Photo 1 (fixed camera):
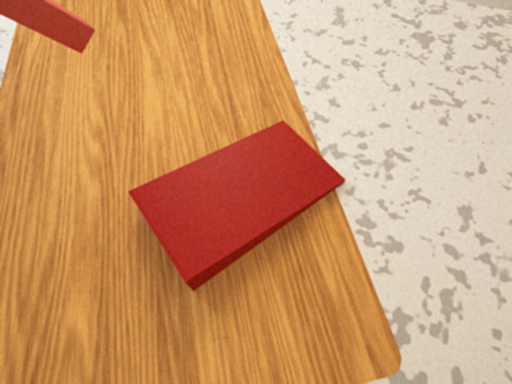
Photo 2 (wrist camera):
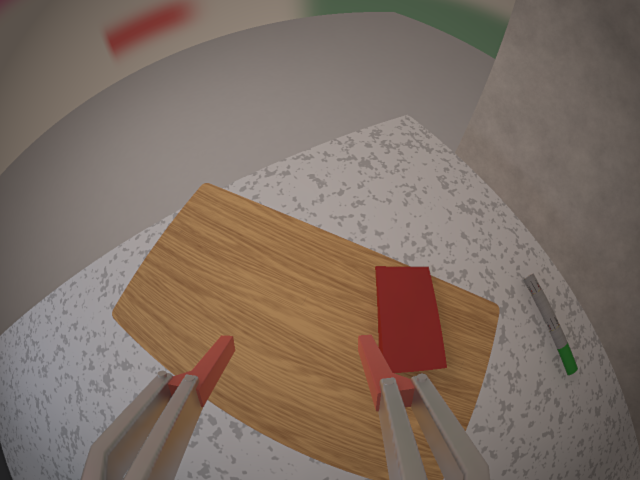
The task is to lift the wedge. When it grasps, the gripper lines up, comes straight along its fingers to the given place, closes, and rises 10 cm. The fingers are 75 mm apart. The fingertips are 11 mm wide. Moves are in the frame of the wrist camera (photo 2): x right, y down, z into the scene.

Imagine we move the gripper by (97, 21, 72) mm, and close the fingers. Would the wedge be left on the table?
No

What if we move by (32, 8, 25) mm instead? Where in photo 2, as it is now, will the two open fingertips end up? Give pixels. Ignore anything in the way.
(290, 343) and (397, 338)

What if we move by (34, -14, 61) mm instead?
(297, 301) and (388, 297)

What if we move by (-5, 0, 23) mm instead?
(237, 331) and (345, 330)

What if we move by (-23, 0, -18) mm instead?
(187, 350) and (318, 356)

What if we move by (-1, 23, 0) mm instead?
(235, 375) and (354, 375)

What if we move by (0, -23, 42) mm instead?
(249, 294) and (350, 292)

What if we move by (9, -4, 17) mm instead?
(254, 329) and (368, 327)

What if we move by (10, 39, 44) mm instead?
(266, 367) and (360, 366)
